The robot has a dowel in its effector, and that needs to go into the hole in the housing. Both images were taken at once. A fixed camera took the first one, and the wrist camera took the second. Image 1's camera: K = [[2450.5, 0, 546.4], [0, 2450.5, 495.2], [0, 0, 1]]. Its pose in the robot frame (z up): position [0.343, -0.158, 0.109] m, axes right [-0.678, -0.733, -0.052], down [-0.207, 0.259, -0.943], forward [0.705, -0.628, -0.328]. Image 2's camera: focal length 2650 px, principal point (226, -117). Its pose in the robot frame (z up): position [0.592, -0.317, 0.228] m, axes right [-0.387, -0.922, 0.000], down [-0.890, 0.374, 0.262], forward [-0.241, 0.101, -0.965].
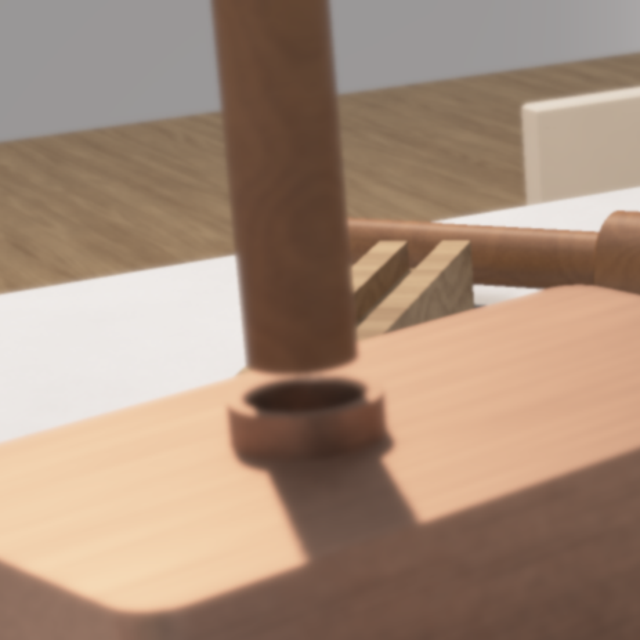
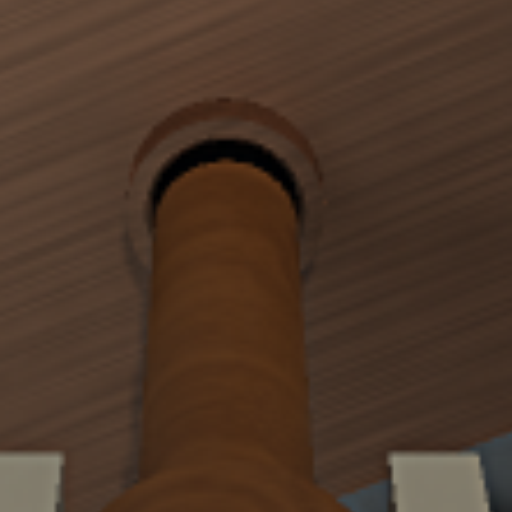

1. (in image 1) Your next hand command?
It's lined up and straight, so guide it straight in.
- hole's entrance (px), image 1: (305, 393)
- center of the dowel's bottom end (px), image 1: (302, 359)
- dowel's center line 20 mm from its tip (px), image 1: (283, 147)
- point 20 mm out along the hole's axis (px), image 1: (286, 183)
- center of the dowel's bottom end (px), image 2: (225, 229)
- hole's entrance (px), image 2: (225, 212)
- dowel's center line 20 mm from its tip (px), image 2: (225, 346)
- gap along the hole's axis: 3 mm
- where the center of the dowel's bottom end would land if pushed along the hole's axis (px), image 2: (225, 211)
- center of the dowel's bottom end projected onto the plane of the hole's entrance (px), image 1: (305, 393)
